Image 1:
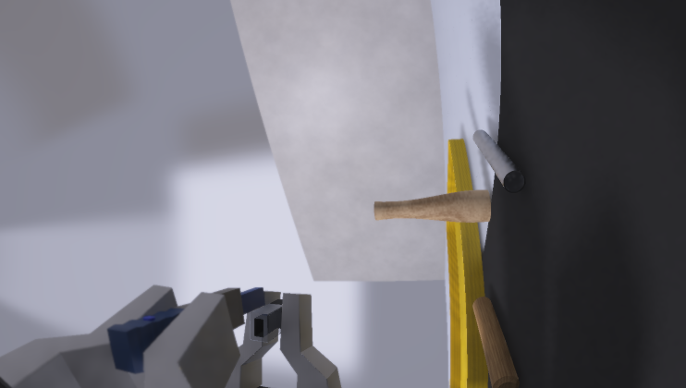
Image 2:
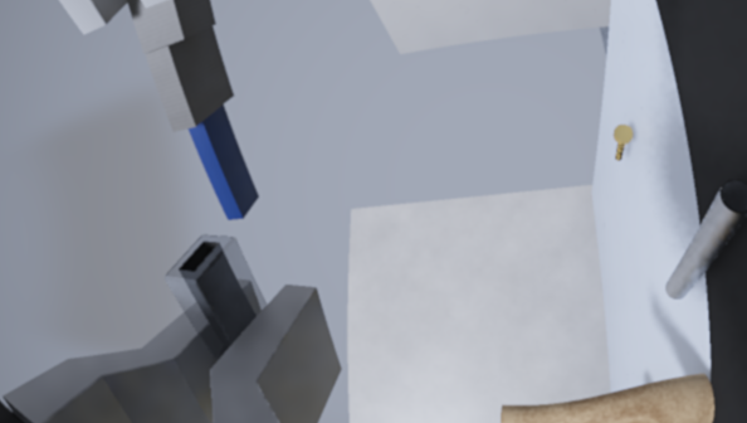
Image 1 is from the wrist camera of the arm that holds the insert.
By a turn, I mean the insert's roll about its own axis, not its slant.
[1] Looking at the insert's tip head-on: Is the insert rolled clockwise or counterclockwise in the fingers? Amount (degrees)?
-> Clockwise, 7 deg

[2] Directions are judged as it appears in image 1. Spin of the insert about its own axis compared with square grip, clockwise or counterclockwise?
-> Counterclockwise
